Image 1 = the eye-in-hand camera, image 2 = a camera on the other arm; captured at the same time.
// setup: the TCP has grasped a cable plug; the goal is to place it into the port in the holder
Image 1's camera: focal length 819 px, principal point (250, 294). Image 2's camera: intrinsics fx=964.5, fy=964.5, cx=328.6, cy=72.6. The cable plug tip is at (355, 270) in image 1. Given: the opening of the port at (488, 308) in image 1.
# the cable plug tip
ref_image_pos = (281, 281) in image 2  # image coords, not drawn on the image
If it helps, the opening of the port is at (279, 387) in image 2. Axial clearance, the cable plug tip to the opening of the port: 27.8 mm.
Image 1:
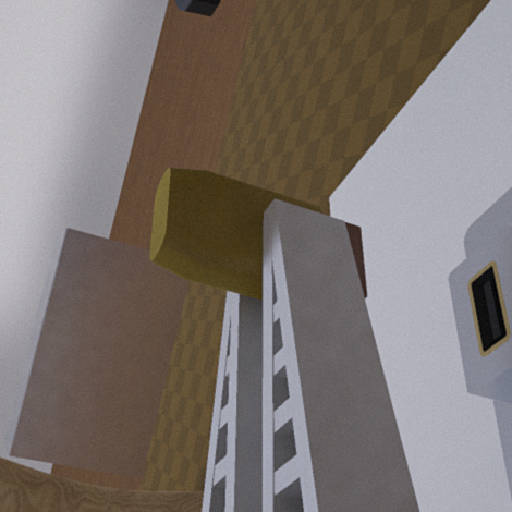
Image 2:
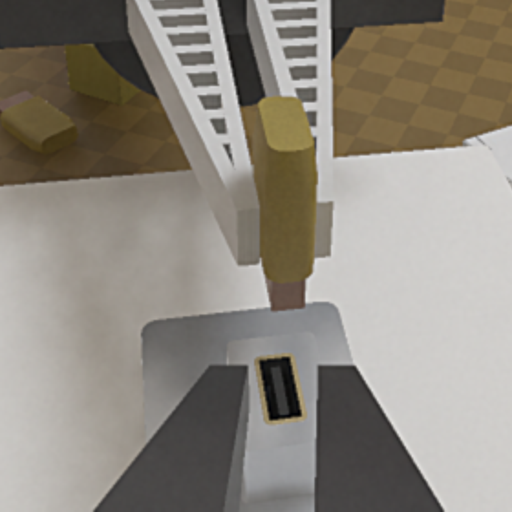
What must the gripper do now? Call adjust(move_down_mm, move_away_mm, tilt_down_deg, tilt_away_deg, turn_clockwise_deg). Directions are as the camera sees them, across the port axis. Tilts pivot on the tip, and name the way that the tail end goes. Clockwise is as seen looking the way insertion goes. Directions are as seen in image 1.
adjust(-0.2, 0.1, 0, 0, 0)
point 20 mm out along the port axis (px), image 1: (394, 280)
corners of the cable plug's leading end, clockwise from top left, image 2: (259, 255), (291, 252), (305, 309), (271, 313)
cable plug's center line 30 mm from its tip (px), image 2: (285, 147)
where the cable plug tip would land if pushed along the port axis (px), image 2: (279, 386)
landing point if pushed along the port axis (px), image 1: (488, 309)
